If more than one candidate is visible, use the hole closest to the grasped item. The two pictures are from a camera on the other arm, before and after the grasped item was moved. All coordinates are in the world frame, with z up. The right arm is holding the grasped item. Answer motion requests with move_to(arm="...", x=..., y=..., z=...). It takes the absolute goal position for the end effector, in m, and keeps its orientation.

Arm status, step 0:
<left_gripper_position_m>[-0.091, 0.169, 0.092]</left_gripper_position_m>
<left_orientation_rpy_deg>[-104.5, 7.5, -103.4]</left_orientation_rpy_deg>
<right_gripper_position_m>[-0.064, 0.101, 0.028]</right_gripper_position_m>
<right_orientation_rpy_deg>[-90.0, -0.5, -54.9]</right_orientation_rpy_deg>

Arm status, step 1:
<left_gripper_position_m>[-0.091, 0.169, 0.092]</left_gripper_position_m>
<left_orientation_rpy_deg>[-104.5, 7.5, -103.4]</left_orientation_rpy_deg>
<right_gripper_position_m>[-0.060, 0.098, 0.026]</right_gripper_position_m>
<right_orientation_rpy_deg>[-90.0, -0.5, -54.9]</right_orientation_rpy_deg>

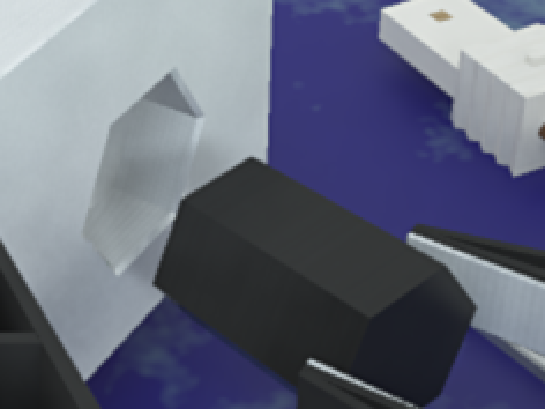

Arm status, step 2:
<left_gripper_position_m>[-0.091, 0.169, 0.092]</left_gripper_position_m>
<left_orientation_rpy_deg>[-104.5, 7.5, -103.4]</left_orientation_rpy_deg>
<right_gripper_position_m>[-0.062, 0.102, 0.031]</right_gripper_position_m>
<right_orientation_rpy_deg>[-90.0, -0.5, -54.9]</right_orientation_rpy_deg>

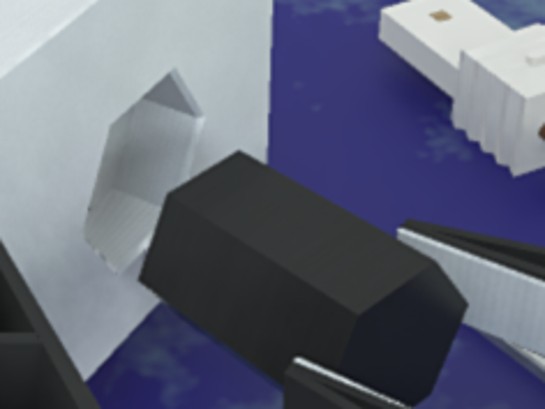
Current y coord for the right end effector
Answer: 0.102
